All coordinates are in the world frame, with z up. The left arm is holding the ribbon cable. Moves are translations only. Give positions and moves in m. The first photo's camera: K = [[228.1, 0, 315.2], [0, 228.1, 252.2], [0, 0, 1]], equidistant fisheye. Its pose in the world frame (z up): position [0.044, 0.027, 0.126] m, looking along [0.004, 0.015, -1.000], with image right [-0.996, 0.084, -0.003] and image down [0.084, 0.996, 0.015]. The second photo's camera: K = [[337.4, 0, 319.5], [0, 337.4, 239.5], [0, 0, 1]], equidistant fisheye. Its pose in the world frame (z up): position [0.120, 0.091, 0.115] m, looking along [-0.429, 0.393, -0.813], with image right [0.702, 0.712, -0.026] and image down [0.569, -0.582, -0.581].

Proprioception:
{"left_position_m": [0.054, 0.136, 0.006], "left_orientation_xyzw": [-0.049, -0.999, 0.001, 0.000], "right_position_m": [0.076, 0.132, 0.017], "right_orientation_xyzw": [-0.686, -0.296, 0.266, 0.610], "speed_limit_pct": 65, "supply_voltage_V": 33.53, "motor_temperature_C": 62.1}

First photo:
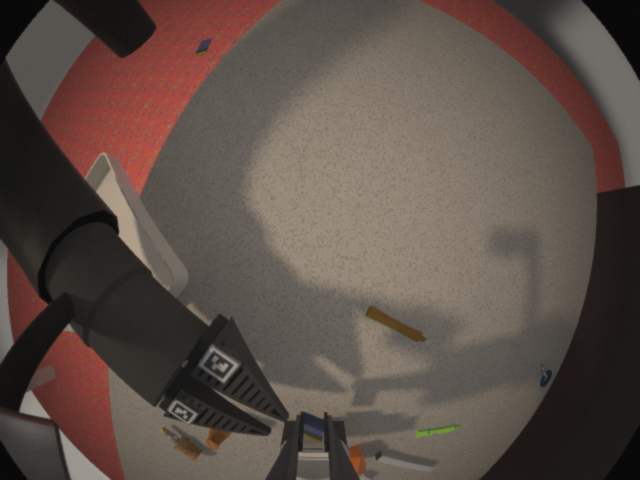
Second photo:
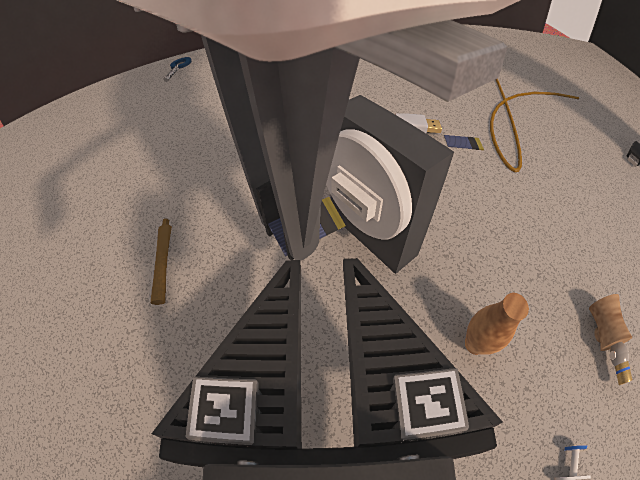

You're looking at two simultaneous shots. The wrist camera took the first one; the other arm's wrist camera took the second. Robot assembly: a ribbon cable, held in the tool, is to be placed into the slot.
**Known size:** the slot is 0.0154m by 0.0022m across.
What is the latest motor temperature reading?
62.1 C
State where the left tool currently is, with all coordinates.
[0.054, 0.136, 0.006]
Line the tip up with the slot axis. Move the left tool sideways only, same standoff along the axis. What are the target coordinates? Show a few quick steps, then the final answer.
Now at [0.054, 0.136, 0.006]
Move by [0.000, 0.000, 0.003]
x: 0.054 + 0.000 = 0.054
y: 0.136 + 0.000 = 0.136
z: 0.006 + 0.003 = 0.009
Final answer: [0.054, 0.136, 0.009]
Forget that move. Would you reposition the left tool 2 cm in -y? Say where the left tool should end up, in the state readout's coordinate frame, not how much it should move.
[0.054, 0.116, 0.006]
